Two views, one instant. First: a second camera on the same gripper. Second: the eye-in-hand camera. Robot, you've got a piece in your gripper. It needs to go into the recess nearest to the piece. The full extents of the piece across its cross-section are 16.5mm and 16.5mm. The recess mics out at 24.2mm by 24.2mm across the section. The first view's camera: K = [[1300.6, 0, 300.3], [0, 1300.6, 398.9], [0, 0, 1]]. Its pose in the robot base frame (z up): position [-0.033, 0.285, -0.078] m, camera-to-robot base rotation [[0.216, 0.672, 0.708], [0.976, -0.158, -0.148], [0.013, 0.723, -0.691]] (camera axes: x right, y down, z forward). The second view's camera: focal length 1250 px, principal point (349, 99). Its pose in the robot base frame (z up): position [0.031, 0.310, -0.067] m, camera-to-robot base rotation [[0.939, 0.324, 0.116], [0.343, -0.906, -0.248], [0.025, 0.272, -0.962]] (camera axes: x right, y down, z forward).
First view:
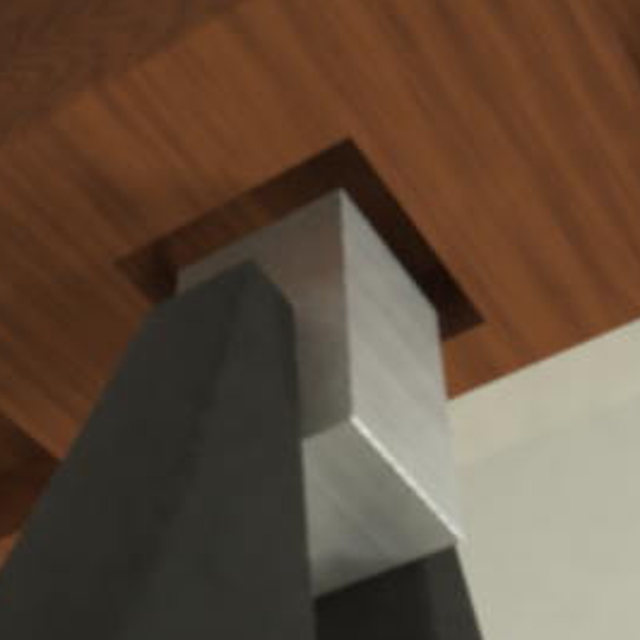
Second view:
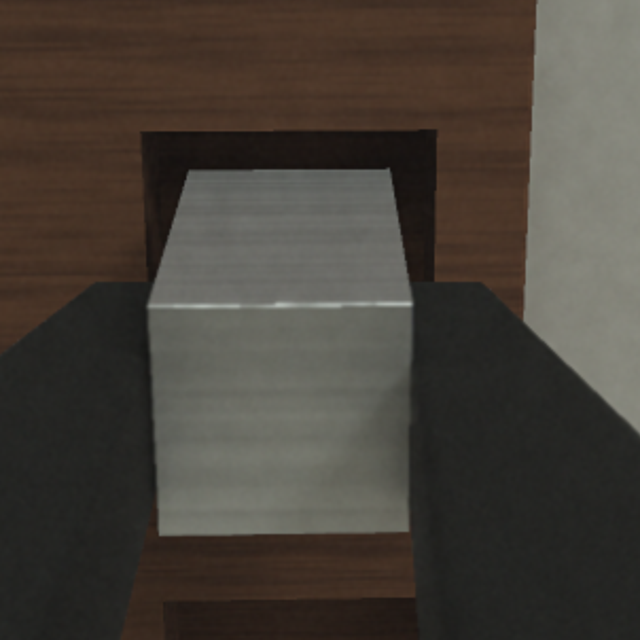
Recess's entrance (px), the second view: (291, 268)
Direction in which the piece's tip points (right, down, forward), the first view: [-0.01, -0.72, 0.69]
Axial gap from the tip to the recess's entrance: 0 mm
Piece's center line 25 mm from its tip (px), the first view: (314, 512)
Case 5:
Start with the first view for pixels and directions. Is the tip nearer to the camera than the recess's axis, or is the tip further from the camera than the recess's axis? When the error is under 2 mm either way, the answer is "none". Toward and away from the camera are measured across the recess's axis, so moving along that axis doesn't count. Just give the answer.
none
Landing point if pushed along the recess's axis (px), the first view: (309, 290)
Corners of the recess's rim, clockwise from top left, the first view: (111, 262), (350, 135), (487, 322), (265, 421)
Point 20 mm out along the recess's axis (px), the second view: (285, 384)
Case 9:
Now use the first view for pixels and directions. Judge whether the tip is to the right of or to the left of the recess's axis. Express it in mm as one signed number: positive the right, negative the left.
0
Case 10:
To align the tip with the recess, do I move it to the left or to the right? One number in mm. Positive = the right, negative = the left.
0
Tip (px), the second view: (290, 262)
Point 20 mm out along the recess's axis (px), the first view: (307, 463)
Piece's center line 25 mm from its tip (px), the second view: (282, 416)
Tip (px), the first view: (309, 291)
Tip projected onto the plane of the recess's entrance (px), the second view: (290, 261)
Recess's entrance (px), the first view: (303, 293)
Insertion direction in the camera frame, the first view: [-0.01, -0.72, 0.69]
